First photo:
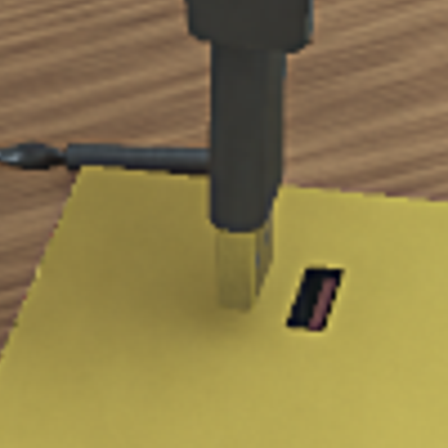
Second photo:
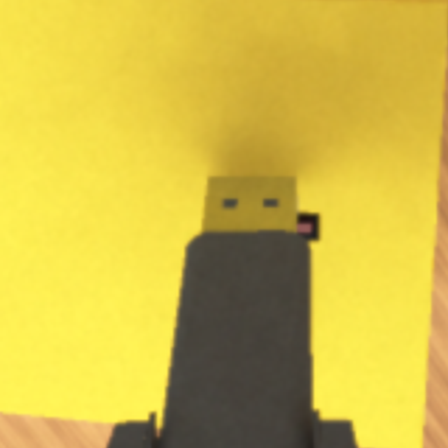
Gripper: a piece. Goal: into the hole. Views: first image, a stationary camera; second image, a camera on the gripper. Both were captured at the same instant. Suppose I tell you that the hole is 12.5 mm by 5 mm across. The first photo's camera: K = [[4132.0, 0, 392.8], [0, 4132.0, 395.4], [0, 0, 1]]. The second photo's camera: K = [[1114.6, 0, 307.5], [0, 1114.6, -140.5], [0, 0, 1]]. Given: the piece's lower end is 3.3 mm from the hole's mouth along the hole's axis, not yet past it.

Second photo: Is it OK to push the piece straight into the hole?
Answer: Not yet. Swing the piece's tail end 6.6° to the left, pivoting on its tip. Shift the piece 4.2 mm to the right and 7.4 mm away from the viewer. Then slide it straight in.
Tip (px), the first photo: (244, 284)
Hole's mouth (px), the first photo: (315, 298)
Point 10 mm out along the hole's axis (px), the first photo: (311, 234)
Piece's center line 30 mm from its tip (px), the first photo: (248, 72)
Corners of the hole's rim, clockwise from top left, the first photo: (306, 265), (345, 269), (323, 332), (284, 327)
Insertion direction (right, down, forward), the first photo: [0.03, 0.76, 0.65]
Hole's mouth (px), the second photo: (276, 224)
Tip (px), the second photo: (252, 188)
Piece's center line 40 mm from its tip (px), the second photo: (236, 446)
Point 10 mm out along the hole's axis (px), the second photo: (266, 273)
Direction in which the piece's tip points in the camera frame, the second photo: [0.00, -0.38, 0.93]
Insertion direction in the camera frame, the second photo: [0.10, -0.34, 0.94]
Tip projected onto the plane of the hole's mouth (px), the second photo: (256, 173)
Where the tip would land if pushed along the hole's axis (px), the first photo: (246, 305)
